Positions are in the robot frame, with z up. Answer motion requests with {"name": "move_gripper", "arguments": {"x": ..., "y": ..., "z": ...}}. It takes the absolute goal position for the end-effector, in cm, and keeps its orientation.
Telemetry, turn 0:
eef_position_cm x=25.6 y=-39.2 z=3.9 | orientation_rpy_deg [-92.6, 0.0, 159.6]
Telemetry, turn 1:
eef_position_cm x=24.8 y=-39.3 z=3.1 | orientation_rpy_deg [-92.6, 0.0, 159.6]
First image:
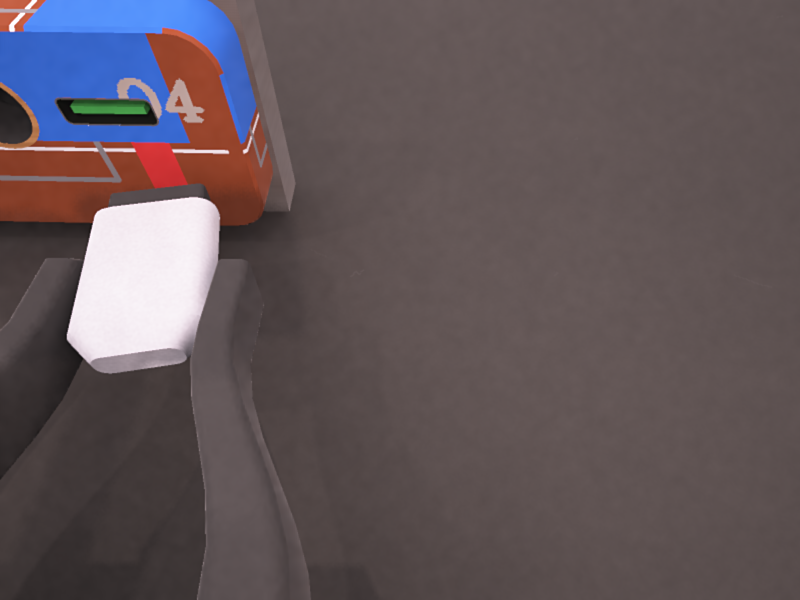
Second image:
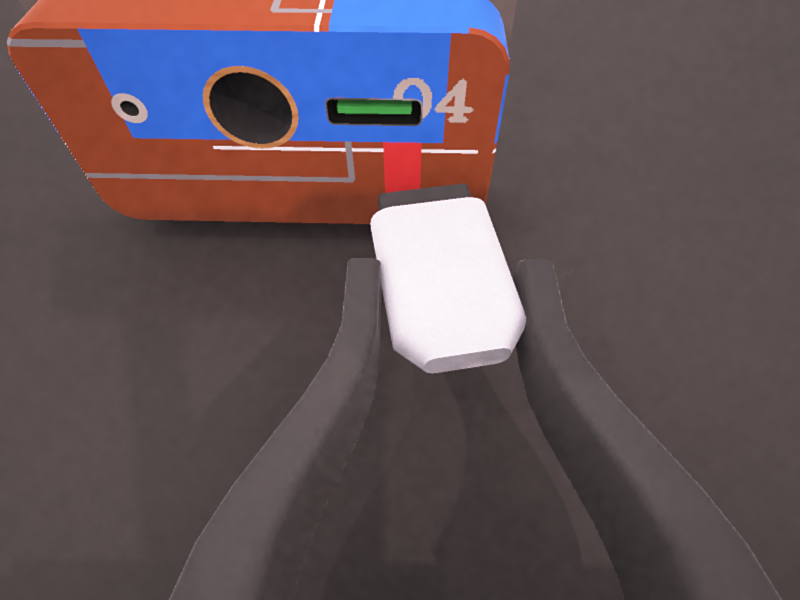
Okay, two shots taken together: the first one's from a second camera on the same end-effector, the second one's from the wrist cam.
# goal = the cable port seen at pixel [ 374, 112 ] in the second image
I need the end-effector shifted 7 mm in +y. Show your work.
Now at x=24.8 y=-39.3 z=3.1
Move by x=0.0 y=0.7 z=0.0
x: 24.8 + 0.0 = 24.8
y: -39.3 + 0.7 = -38.6
z: 3.1 + 0.0 = 3.1
=> {"name": "move_gripper", "arguments": {"x": 24.8, "y": -38.6, "z": 3.1}}
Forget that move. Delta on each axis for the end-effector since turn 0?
x=-0.8 y=-0.1 z=-0.8
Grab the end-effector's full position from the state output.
x=24.8 y=-39.3 z=3.1
